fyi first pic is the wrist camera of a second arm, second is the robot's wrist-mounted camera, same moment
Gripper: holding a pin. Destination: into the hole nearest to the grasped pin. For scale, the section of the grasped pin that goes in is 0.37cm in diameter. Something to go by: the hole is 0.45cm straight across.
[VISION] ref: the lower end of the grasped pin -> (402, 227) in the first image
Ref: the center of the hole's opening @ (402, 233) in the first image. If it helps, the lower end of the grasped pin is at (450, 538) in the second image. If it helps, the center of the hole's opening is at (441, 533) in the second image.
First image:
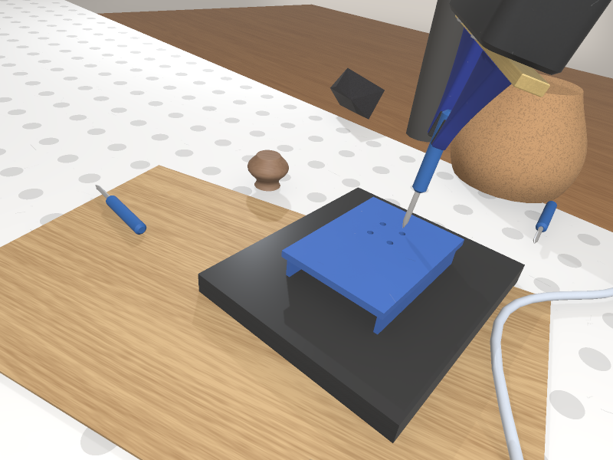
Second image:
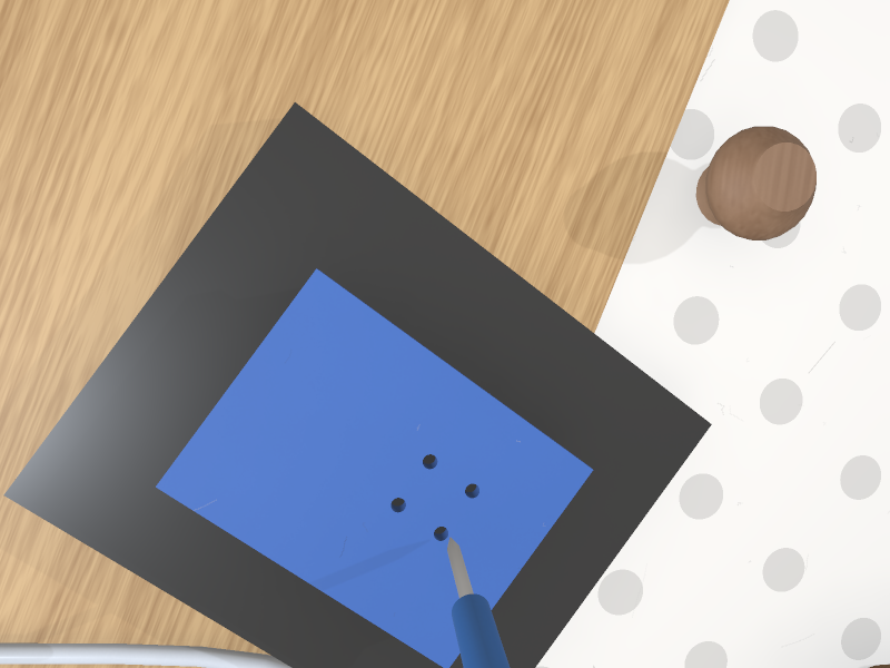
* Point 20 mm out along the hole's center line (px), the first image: (408, 208)
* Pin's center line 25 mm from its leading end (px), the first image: (415, 196)
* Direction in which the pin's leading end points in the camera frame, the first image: [-0.22, 0.82, 0.53]
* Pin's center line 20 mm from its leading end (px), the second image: (462, 581)
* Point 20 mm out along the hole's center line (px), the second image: (449, 566)
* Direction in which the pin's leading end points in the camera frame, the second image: [-0.15, -0.21, 0.97]
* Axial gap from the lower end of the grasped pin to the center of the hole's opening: 3.1 mm
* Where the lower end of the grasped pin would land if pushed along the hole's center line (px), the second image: (449, 533)
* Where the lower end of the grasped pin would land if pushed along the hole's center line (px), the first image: (401, 231)
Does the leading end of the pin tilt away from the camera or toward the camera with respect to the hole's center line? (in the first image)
Toward
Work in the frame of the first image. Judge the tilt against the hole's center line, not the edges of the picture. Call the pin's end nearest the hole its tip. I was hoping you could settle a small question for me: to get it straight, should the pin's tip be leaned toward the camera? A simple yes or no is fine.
No
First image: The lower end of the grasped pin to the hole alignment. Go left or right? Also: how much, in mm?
0.5 mm right
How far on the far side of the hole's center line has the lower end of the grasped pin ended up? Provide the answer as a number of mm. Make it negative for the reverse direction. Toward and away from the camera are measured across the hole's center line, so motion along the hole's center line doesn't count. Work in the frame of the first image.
+2.4
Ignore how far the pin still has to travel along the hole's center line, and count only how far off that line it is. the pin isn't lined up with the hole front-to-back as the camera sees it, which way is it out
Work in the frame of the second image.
back, away from the camera
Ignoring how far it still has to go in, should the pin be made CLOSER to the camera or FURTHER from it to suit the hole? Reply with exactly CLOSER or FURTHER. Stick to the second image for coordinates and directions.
CLOSER
